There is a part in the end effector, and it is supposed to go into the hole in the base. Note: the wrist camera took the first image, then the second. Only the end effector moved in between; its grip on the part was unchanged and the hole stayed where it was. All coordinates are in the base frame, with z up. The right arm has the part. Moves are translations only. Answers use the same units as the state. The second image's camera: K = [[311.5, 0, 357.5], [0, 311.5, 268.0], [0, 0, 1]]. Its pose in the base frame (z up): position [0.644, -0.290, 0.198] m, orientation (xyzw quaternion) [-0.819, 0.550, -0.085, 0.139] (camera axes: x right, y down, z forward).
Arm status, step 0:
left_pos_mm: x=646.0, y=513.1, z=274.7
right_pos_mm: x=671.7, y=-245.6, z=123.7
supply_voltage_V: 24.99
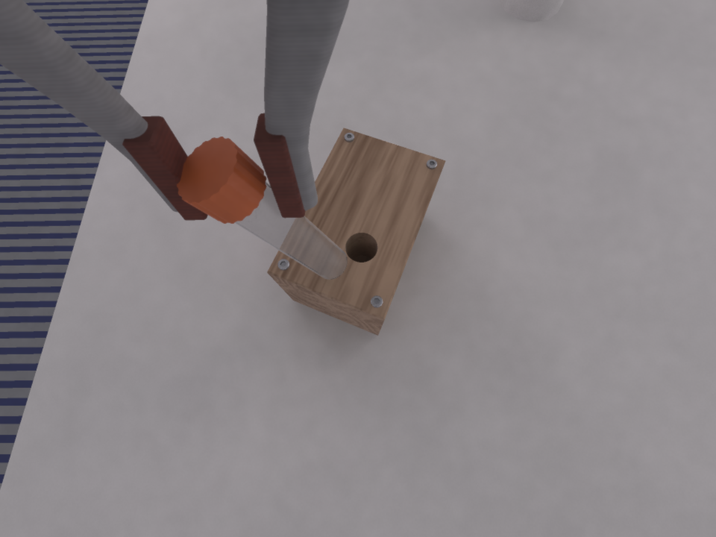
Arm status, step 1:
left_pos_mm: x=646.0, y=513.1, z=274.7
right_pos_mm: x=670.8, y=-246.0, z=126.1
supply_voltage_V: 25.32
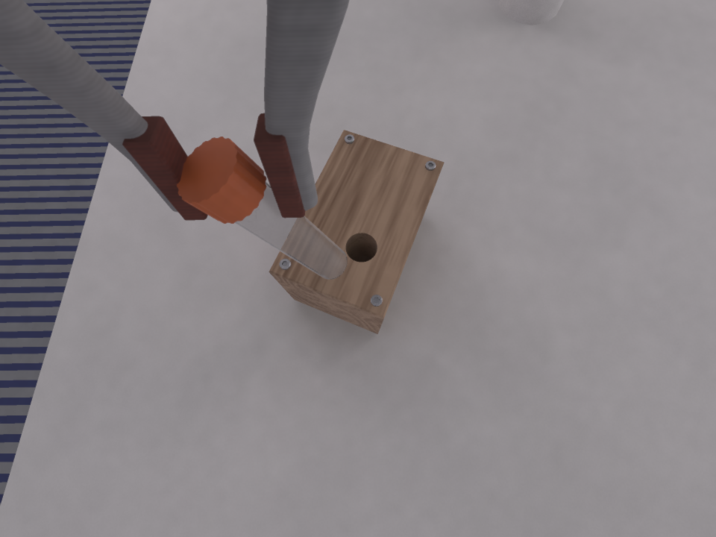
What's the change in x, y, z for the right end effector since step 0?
x=-0.9, y=-0.4, z=2.4
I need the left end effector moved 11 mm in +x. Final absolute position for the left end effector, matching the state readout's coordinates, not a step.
x=657.0, y=513.1, z=274.7
